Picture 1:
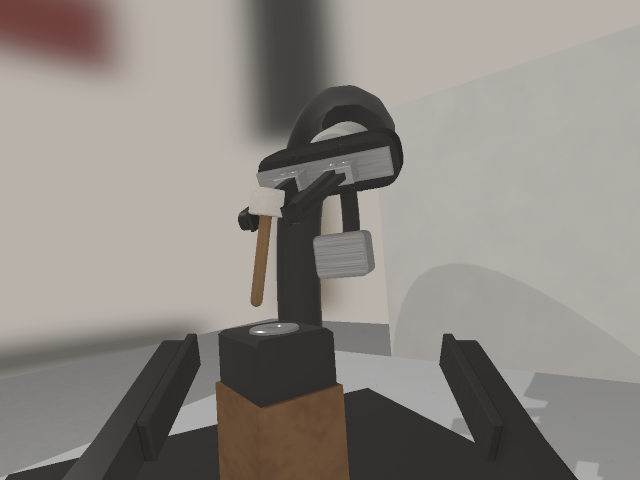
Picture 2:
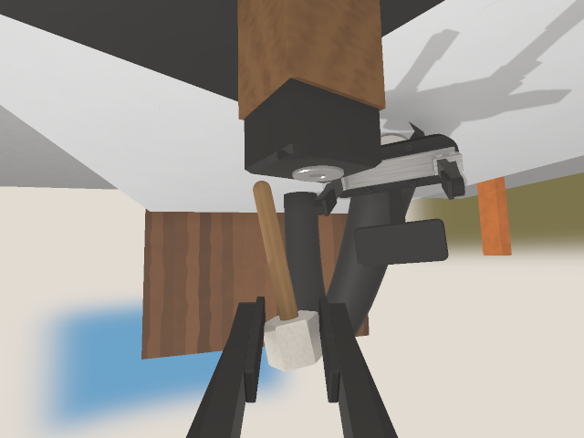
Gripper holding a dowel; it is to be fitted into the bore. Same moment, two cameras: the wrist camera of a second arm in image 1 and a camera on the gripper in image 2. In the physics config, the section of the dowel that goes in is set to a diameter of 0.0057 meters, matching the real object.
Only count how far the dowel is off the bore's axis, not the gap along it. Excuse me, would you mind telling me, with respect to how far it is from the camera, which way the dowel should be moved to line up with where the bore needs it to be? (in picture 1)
Nearer the camera
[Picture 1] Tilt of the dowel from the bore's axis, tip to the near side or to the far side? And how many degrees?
Far side, 6 degrees
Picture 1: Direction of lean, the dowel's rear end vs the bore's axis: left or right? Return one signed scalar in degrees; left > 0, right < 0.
-9
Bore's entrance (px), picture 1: (274, 326)
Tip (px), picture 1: (255, 306)
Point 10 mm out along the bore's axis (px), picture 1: (272, 301)
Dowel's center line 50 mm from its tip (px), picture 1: (267, 199)
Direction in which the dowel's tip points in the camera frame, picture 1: [-0.11, 0.99, 0.01]
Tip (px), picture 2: (260, 181)
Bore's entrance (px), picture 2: (318, 176)
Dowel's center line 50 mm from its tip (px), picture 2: (294, 343)
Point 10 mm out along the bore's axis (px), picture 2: (319, 202)
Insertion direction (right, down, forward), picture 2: [-0.02, -0.99, 0.10]
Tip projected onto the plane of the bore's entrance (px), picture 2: (259, 163)
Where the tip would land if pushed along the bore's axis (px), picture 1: (256, 319)
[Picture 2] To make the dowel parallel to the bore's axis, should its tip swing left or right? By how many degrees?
Right, 11 degrees
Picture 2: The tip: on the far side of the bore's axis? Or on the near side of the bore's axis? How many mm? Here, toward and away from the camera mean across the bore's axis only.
Near side, 19.1 mm
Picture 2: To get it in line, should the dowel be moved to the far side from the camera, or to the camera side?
To the far side from the camera, 19.1 mm.
